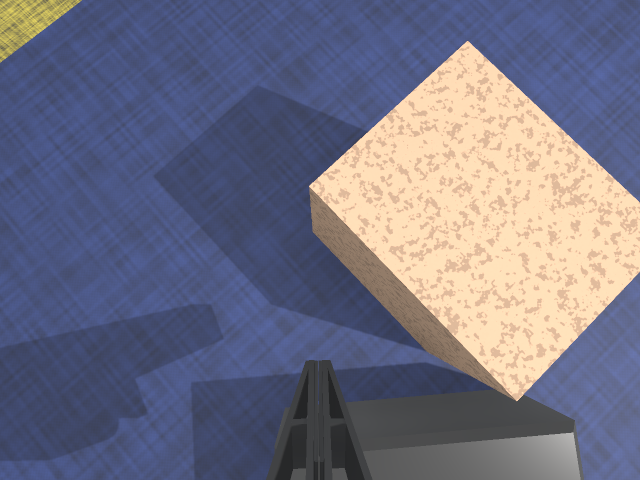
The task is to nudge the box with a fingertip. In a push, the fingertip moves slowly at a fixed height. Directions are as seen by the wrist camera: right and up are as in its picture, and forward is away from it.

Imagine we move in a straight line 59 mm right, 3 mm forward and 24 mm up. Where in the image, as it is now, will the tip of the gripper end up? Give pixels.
(489, 308)

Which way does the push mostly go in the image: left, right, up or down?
right

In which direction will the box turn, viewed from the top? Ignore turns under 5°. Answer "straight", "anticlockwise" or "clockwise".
anticlockwise
